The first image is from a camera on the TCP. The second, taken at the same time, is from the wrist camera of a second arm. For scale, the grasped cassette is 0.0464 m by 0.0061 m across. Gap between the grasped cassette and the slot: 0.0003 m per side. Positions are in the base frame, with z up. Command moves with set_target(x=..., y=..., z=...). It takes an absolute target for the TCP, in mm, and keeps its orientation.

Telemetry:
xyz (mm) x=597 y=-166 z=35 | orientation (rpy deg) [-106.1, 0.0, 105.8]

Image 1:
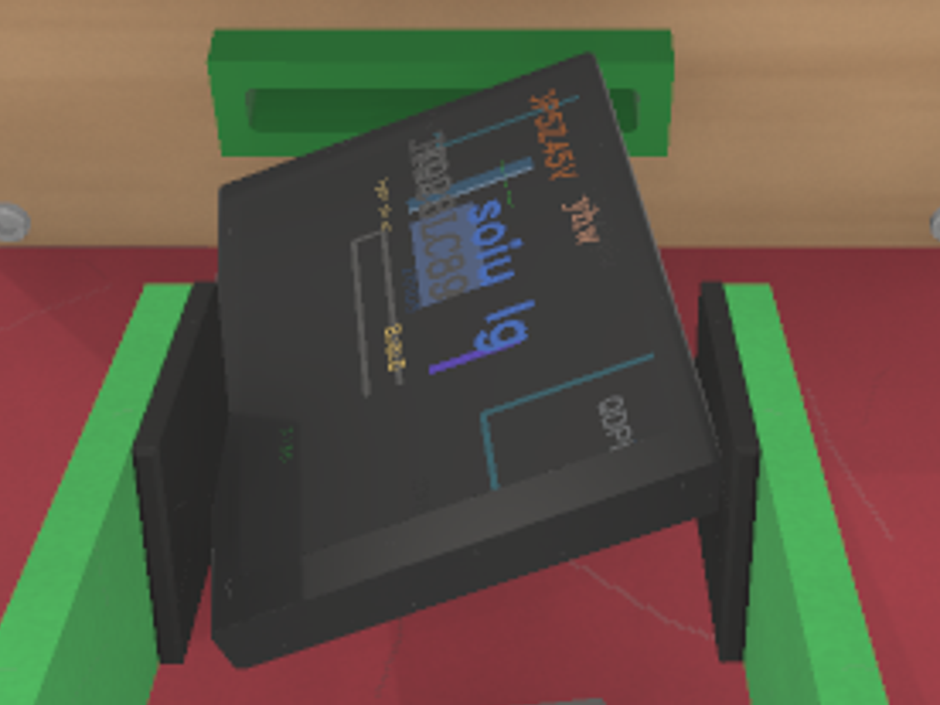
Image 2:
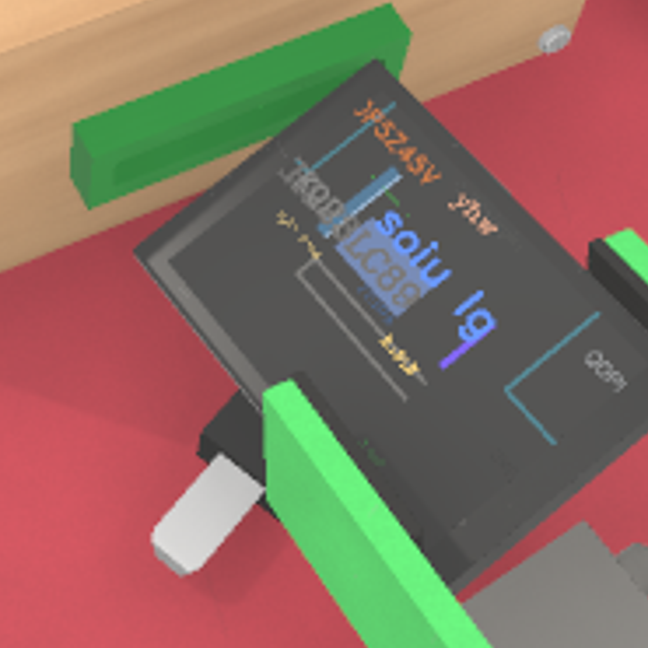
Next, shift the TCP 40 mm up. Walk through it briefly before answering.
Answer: Now at x=597 y=-166 z=35
Move by x=0 y=0 z=40
x: 597 + 0 = 597
y: -166 + 0 = -166
z: 35 + 40 = 75
=> set_target(x=597, y=-166, z=75)
